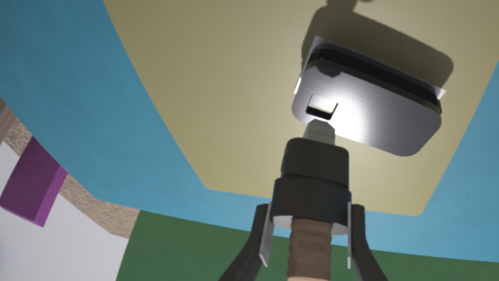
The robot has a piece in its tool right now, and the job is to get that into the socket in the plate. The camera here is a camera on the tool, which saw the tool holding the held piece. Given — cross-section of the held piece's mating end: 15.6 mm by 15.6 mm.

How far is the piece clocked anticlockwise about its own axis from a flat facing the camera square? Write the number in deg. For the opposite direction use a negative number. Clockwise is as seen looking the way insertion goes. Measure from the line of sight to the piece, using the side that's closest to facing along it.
-13
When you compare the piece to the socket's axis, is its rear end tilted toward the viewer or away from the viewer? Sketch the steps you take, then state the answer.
If it were straight, the piece would be seen about 44° from end-on
It's seen about 47° from end-on
Its rear end leans 47 - 44 = 3° away from the viewer, so its tip points toward the viewer
Final answer: Away
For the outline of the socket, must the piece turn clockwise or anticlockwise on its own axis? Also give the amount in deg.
Clockwise, 1°
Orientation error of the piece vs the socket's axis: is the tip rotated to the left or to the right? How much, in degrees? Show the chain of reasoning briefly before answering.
Tip at [319, 124]
50 mm back along its center line: [313, 201]
If it were straight, that would be at [302, 197]
The difference has a component of 10.8 px to the right
At about 2.09 px/mm, that's 10.8 / 2.09 = 5.2 mm
Its rear end leans asin(5.2 / 50) = 6° that way, so its tip points to the left
Final answer: Left, 6°
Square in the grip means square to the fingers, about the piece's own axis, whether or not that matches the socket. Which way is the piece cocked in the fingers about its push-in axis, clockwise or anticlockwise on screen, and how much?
clockwise, 21°
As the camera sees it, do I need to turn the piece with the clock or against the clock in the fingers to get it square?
against
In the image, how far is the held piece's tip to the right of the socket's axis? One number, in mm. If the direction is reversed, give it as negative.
0.9
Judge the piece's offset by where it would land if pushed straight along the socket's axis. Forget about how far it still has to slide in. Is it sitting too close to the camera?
Yes
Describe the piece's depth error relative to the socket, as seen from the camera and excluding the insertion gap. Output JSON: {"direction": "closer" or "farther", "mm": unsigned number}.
{"direction": "closer", "mm": 6.7}
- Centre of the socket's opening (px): [321, 107]
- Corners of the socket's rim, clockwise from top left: [312, 94], [338, 103], [329, 120], [305, 112]
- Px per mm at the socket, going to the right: 1.6
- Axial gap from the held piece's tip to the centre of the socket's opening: 22.3 mm
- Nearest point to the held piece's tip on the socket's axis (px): [315, 132]
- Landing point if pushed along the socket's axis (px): [324, 100]
